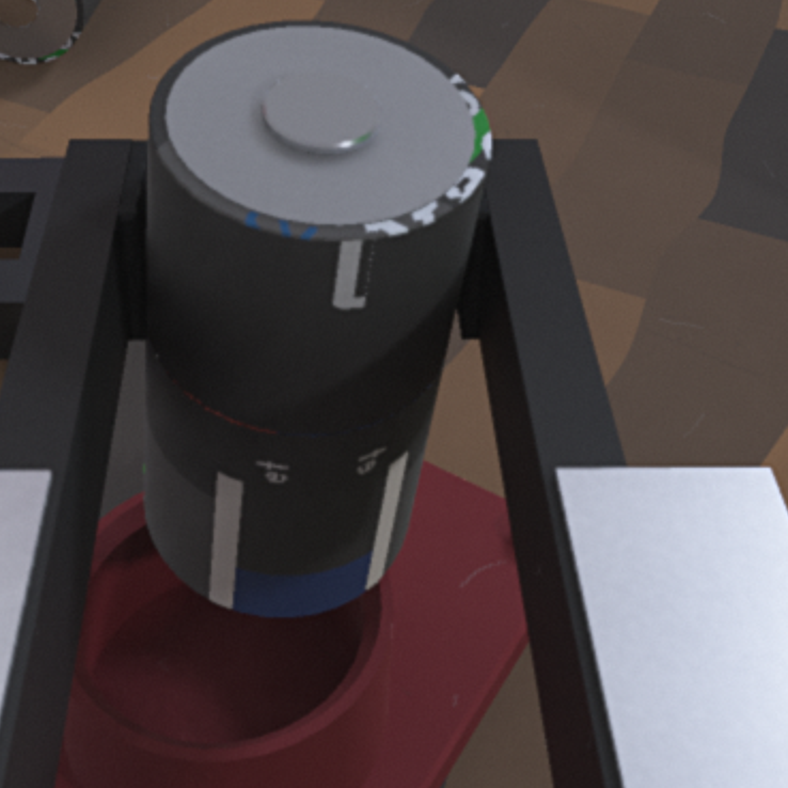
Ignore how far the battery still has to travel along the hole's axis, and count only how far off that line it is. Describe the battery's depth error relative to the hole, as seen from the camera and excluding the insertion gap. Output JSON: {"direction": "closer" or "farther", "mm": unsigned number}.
{"direction": "farther", "mm": 7.7}

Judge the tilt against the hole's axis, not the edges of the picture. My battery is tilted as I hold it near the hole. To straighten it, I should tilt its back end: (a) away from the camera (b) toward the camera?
a

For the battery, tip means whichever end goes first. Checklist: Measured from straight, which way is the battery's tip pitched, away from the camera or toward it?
The tip is pitched 8° away from the camera.

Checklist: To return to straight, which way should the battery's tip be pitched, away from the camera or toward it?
The tip should be pitched 8° toward the camera.

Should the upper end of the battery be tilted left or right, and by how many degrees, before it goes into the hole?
Left, 4 degrees

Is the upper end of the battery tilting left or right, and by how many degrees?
Right, 4 degrees

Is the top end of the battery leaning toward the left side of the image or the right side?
Right side

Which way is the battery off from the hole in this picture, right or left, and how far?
Right, 7.2 mm
